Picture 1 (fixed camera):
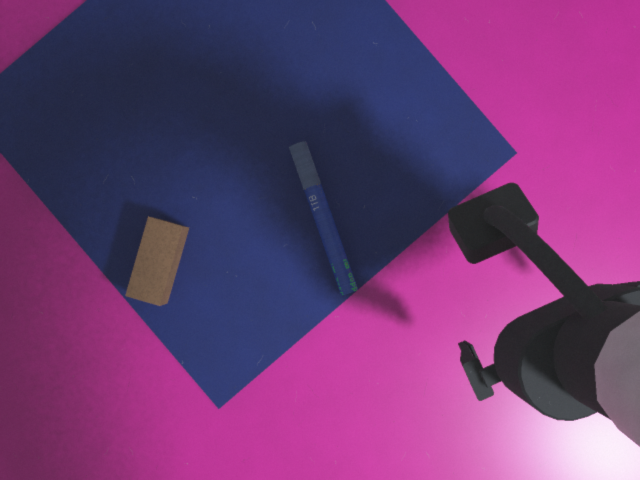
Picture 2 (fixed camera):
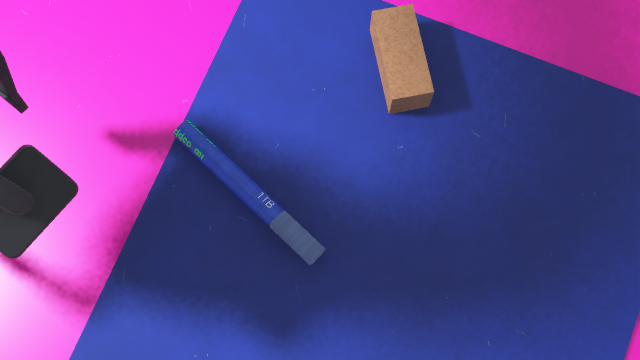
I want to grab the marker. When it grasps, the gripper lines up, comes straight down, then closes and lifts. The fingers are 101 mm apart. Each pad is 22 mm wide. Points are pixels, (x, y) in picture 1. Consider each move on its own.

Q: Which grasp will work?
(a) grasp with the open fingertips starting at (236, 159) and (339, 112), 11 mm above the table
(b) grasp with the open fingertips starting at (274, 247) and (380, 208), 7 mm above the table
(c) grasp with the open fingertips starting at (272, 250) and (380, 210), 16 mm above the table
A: (b)
